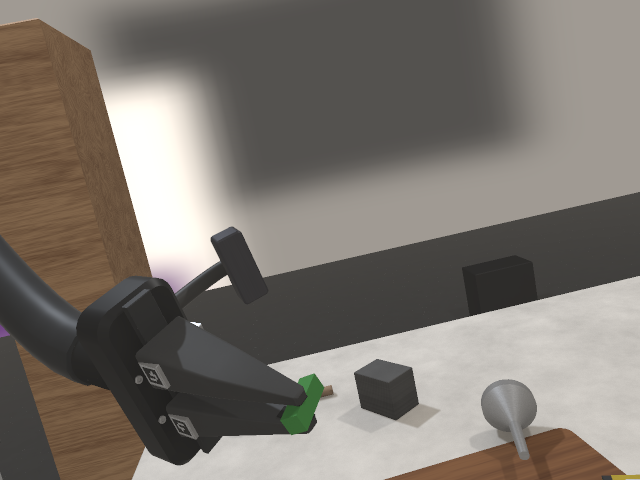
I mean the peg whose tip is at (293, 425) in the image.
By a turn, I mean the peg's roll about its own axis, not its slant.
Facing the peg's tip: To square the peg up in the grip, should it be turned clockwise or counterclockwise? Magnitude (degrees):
Clockwise, 17 degrees
